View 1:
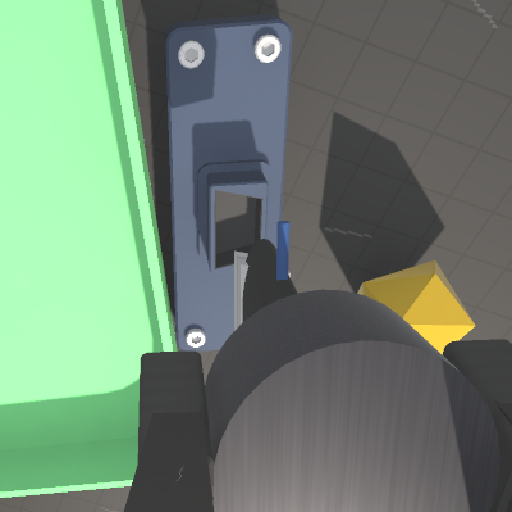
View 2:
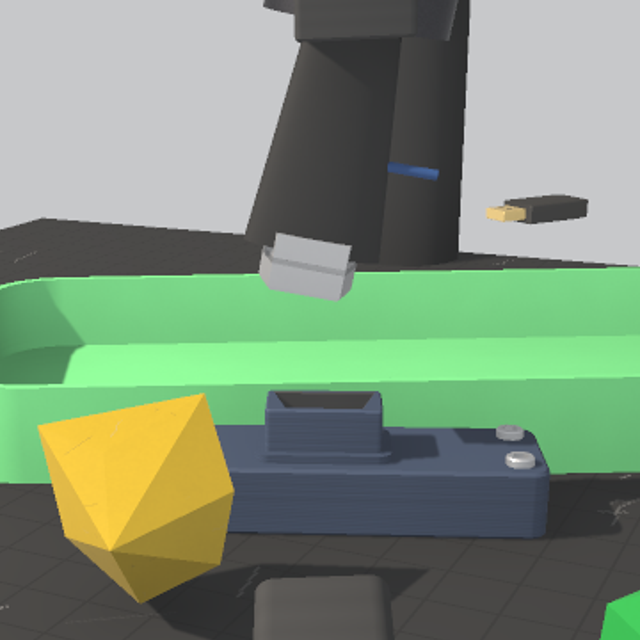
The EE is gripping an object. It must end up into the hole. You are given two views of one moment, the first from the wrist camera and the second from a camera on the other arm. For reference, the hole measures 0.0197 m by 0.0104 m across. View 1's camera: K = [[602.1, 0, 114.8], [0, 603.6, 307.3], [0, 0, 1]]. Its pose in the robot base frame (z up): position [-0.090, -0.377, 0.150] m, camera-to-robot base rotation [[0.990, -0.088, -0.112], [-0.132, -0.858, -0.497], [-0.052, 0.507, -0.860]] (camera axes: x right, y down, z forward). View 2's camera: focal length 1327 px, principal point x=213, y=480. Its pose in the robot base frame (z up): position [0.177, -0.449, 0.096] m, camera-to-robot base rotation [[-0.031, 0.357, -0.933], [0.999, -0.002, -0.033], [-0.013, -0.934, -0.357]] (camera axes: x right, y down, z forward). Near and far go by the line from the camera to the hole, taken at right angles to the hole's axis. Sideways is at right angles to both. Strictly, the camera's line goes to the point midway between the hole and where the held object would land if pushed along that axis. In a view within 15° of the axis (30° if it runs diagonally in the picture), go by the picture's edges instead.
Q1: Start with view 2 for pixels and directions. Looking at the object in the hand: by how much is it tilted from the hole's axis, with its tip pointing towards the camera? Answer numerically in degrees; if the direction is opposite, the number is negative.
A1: -0.5
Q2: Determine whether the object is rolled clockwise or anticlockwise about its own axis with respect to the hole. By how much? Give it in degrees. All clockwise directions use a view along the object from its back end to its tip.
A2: 0.0 deg
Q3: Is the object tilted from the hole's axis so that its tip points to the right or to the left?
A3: Left
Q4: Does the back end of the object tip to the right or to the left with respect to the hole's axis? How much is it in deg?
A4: 10.2 deg right
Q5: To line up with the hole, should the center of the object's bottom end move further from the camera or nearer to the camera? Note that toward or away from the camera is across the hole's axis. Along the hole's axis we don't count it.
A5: Further
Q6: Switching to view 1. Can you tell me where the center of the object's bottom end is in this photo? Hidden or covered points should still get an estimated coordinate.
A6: x=256, y=291
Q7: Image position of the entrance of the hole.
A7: x=237, y=229
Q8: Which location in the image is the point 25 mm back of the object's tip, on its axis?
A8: x=279, y=338
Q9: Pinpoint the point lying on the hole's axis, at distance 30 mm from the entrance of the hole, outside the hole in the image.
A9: x=256, y=291
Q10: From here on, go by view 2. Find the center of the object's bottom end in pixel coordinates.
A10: x=303, y=289
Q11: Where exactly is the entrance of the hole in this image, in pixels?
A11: x=324, y=399
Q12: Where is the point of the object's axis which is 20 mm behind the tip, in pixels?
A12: x=324, y=186
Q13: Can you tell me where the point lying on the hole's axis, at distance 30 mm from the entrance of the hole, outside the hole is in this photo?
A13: x=326, y=249
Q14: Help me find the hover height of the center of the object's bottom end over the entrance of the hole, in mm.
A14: 22.4
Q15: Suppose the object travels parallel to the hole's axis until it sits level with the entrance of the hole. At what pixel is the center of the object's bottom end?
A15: x=302, y=401
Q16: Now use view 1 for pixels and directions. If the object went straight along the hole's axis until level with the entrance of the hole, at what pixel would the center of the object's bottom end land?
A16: x=242, y=246
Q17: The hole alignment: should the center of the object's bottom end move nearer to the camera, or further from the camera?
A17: Nearer
